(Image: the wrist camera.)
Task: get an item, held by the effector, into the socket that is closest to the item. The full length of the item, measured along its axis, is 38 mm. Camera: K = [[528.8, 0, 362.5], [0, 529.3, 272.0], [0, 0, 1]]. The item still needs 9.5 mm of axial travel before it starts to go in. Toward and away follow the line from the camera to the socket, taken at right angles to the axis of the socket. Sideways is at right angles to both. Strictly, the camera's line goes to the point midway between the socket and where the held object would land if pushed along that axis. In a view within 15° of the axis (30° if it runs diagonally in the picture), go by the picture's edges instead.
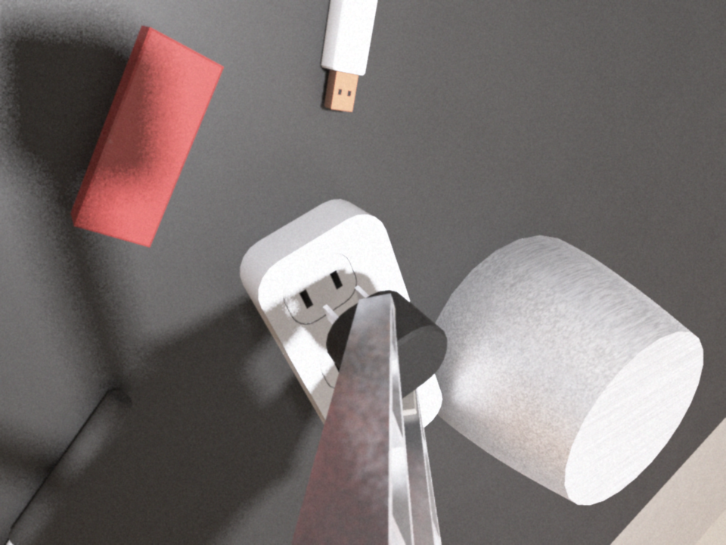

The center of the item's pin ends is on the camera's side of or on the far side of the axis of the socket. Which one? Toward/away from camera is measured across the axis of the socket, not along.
far side
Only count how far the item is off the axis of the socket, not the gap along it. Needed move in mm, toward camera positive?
3 mm
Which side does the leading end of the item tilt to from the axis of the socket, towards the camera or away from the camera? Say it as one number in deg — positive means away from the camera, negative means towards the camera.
-4.8
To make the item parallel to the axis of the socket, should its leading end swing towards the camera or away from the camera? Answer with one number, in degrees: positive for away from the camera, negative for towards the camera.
+4.8
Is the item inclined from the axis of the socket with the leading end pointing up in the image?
yes
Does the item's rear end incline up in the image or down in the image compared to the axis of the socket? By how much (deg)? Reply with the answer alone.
2.0 degrees down
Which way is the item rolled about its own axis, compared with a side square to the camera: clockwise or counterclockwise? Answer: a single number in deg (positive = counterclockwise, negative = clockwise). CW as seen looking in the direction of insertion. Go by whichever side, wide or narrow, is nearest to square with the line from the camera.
-18.9
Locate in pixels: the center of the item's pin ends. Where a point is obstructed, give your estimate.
[342, 301]
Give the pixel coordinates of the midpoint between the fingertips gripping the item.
[389, 339]
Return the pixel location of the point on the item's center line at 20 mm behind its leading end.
[374, 333]
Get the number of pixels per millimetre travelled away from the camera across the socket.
2.3
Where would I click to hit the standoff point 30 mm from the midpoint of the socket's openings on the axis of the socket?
[364, 330]
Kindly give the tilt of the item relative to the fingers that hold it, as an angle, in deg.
33.5
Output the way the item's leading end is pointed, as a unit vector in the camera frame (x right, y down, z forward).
[-0.53, -0.46, 0.71]
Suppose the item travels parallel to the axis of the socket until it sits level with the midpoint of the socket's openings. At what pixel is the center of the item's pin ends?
[329, 290]
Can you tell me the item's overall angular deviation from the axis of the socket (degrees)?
5.2
